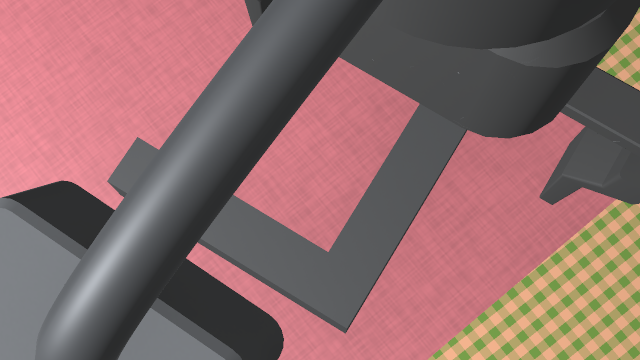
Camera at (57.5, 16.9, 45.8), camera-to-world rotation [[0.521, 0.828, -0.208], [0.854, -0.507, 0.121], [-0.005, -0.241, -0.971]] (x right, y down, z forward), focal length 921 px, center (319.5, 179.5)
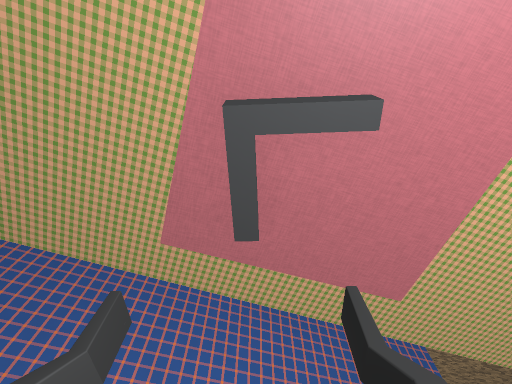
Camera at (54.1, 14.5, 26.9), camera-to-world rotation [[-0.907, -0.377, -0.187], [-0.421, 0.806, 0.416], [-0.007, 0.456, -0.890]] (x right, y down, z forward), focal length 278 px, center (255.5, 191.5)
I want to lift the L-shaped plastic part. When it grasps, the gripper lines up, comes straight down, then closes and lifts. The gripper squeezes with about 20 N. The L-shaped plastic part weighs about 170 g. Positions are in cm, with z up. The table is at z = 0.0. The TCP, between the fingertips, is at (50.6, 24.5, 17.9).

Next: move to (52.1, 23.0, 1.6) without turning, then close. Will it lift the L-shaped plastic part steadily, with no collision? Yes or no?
Yes
